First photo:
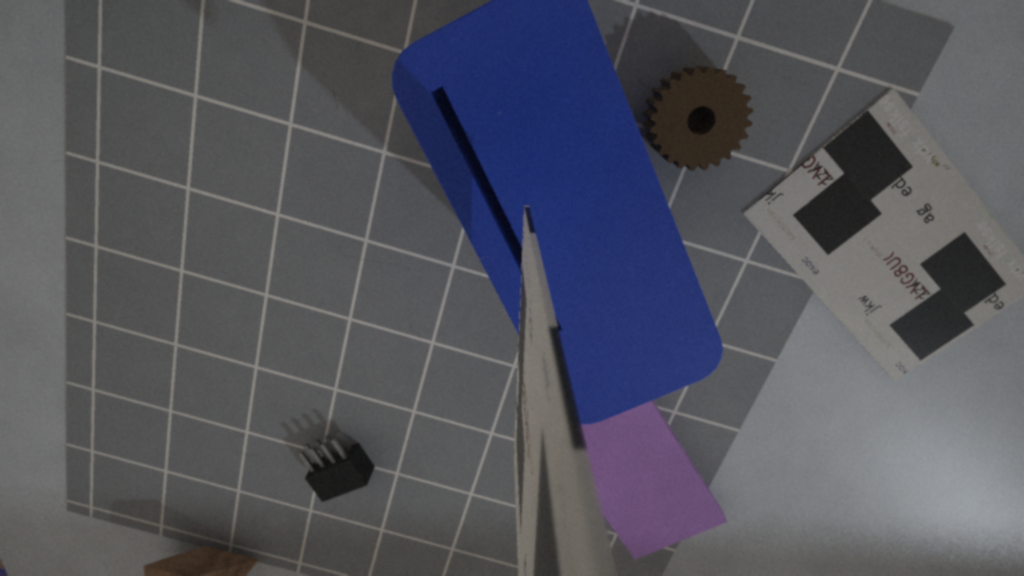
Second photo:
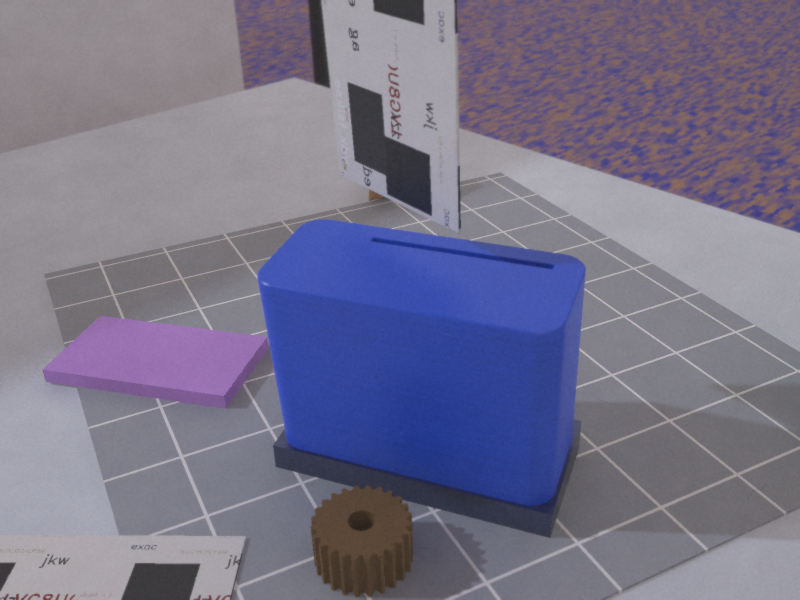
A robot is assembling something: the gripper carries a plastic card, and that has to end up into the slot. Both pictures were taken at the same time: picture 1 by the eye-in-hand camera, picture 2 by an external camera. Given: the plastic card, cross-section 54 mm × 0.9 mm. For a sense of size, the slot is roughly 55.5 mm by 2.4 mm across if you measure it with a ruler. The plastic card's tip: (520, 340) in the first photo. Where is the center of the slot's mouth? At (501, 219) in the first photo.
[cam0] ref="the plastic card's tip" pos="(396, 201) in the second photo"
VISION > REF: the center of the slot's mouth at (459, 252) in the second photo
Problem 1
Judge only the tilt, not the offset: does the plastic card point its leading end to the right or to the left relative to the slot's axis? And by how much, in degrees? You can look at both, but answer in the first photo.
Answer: 0°

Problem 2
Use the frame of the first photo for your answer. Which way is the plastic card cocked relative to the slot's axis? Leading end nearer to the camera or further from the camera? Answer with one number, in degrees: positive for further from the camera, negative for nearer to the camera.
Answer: 0

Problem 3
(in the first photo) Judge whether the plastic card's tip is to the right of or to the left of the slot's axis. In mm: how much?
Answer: 2.5 mm right

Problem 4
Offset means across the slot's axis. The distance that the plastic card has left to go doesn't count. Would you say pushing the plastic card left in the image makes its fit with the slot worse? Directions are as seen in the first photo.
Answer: No

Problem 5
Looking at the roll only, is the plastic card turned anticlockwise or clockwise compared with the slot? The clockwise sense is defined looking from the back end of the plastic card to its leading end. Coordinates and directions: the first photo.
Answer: clockwise

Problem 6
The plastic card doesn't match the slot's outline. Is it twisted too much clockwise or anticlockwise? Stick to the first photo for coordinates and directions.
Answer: clockwise

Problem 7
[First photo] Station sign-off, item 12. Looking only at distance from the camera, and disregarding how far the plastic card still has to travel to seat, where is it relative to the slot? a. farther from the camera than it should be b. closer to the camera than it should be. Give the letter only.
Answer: a

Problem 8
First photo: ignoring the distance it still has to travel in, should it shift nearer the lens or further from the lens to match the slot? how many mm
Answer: nearer the lens, 22.2 mm
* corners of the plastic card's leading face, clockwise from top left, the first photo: (523, 212), (528, 212), (518, 449), (513, 449)
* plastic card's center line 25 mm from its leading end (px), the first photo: (526, 406)
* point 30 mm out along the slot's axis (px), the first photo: (501, 263)
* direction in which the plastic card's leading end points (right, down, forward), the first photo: [-0.01, -0.33, 0.94]
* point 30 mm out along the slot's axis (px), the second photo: (457, 158)
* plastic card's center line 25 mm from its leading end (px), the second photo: (391, 123)
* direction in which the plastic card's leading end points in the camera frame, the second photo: [0.06, 0.82, 0.57]
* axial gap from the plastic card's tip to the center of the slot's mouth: 10.3 mm
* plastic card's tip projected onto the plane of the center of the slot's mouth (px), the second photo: (398, 231)
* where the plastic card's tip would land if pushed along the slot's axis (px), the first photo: (519, 319)
